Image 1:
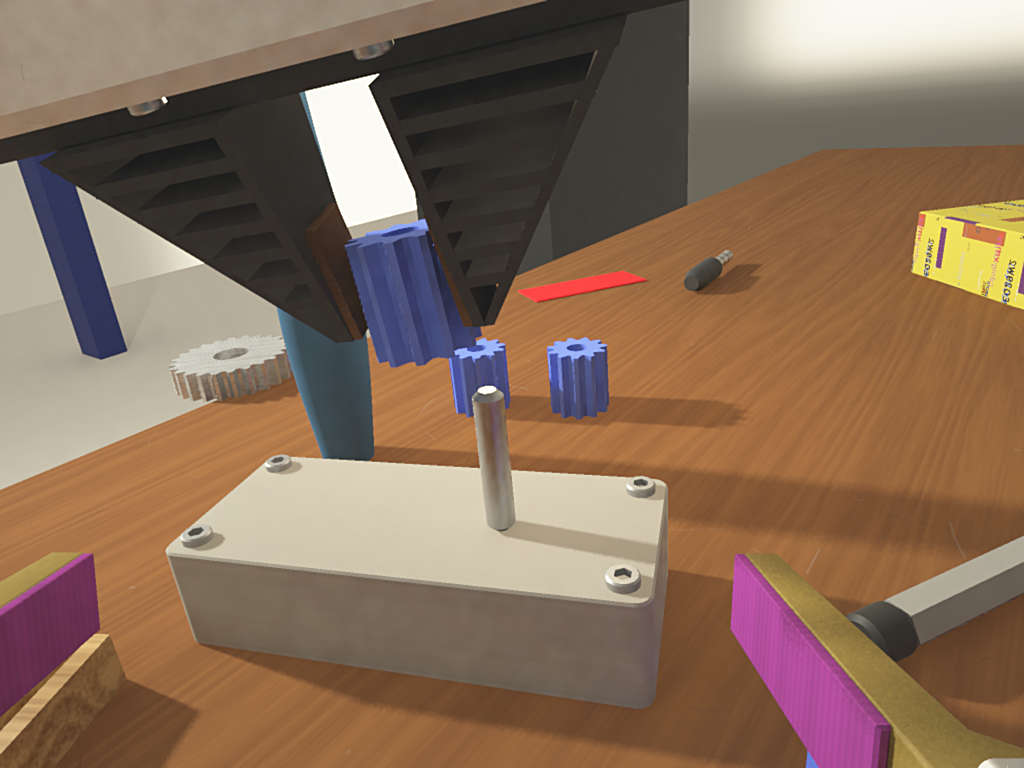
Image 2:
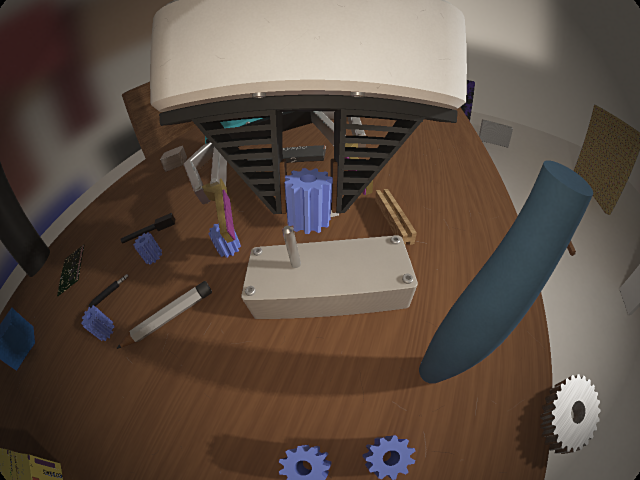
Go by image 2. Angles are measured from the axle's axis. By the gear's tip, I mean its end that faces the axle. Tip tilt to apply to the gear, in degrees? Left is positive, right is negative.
-6°
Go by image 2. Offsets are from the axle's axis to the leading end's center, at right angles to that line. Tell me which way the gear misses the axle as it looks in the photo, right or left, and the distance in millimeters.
Right, 11 millimeters
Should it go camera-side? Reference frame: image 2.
No.
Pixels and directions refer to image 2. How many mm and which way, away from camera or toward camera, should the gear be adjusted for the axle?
6 mm away from the camera.
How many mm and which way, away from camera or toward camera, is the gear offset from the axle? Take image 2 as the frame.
6 mm toward the camera.
